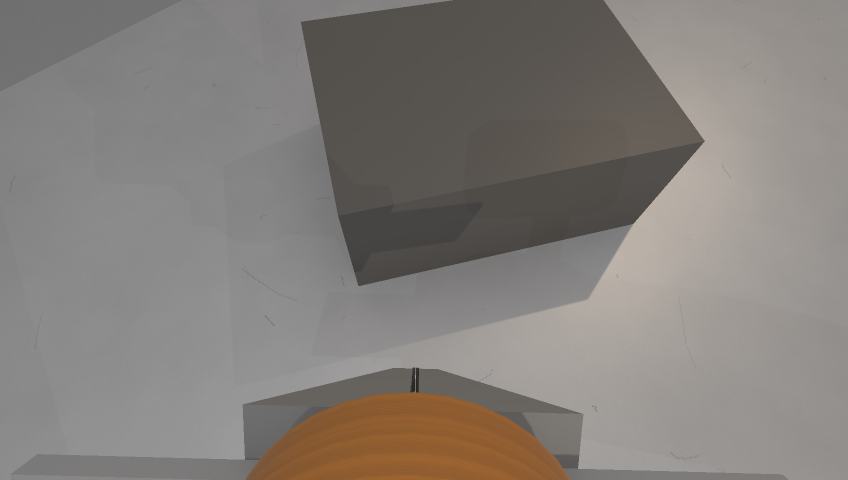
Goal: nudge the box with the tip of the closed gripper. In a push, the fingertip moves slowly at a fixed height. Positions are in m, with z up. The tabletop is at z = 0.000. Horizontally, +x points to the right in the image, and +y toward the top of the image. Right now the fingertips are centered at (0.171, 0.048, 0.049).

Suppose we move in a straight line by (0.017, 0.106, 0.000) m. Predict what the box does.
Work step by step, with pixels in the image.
The push goes from (415, 382) to (459, 110).
In the image, it goes mostly up.
The center of mass is at (477, 129). Projected to the push's height, it's at (483, 95).
The push's line passes left of the center of mass.
Pushing up, left of the center of mass, turns it clockwise.
Answer: It slides, and turns clockwise by about 15° (seen from above).
